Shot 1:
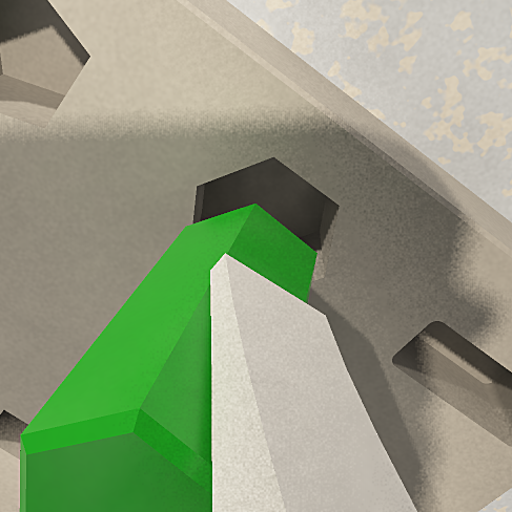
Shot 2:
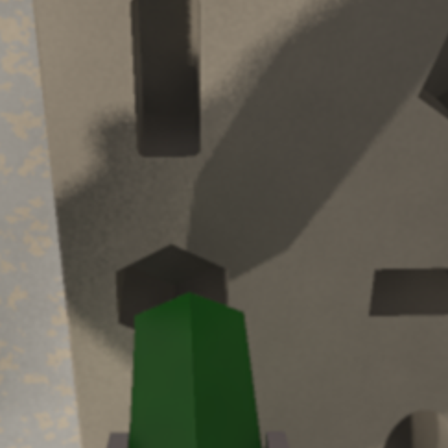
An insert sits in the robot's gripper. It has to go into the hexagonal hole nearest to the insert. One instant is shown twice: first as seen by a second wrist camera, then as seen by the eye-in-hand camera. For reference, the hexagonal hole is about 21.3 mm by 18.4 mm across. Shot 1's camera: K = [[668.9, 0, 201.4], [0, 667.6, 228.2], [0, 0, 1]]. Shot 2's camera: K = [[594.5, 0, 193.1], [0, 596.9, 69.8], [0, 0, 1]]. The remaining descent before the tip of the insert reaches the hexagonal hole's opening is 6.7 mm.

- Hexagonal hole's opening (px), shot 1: (261, 232)
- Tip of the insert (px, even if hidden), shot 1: (246, 271)
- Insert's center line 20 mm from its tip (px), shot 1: (207, 353)
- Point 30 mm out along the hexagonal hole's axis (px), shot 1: (251, 373)
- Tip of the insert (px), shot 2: (189, 328)
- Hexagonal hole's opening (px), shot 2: (172, 297)
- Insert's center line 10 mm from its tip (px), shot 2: (192, 391)
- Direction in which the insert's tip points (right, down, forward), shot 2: [-0.04, -0.51, 0.86]
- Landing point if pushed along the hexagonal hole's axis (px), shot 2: (189, 296)
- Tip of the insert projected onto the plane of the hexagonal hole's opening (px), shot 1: (249, 246)
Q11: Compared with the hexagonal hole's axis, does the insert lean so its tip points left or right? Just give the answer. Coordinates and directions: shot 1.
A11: Right
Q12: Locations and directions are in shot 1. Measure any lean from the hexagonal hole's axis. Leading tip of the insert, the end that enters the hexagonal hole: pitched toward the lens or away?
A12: Away
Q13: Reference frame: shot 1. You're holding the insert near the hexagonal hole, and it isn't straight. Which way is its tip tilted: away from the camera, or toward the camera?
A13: away
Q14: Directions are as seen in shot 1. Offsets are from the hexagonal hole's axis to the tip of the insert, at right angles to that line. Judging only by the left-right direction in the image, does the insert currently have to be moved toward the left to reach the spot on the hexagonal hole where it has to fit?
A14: No
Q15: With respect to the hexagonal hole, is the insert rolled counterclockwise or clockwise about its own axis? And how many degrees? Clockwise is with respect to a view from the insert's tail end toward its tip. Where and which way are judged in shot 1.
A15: 0°
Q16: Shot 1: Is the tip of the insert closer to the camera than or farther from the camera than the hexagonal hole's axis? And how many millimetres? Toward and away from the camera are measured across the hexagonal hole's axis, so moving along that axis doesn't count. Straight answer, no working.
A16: 2.3 mm farther
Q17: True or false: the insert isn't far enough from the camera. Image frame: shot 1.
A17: False
